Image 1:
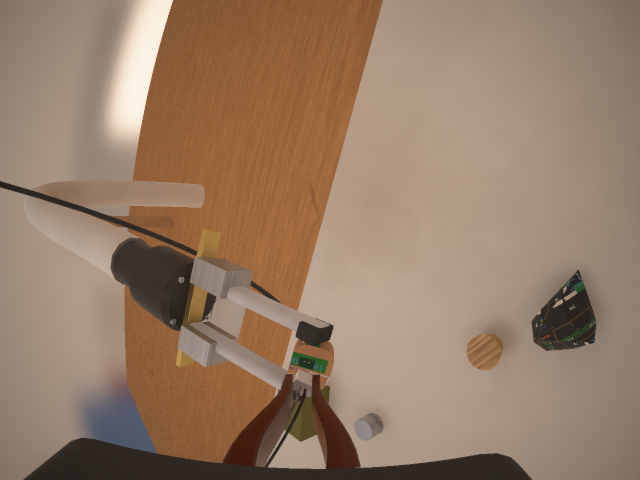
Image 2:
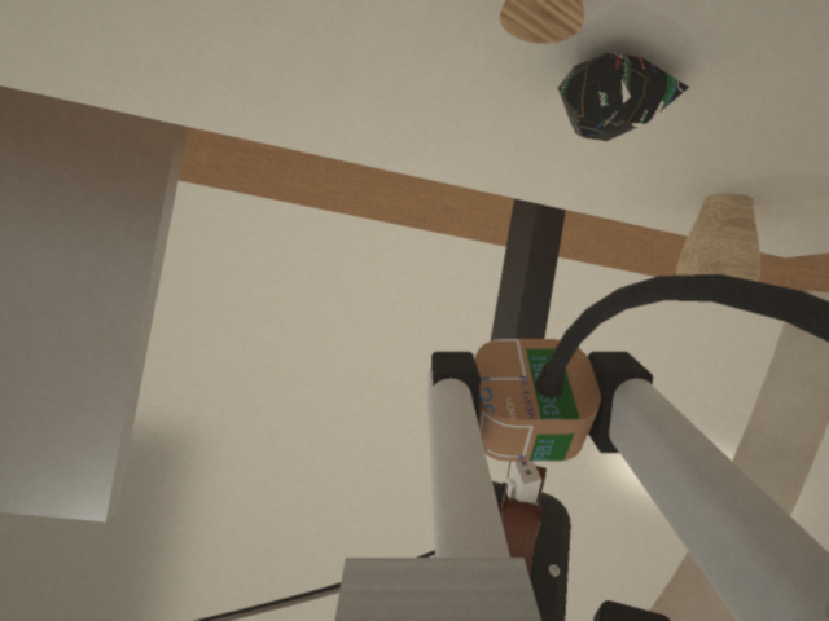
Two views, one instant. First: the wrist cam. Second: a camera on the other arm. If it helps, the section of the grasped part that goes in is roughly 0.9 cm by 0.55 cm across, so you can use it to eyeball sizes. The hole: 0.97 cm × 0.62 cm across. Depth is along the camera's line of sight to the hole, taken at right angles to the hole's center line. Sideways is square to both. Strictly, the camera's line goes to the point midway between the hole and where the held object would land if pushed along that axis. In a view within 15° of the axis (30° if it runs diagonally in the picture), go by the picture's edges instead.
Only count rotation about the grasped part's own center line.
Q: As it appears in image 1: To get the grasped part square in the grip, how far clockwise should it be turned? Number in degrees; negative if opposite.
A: -28.3
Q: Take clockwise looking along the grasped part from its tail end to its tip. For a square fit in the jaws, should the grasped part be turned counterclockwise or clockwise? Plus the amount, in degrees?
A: Counterclockwise, 28.3 degrees
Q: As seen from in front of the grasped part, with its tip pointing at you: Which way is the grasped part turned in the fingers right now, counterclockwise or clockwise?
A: Counterclockwise
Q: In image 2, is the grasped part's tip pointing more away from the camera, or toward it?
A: Toward
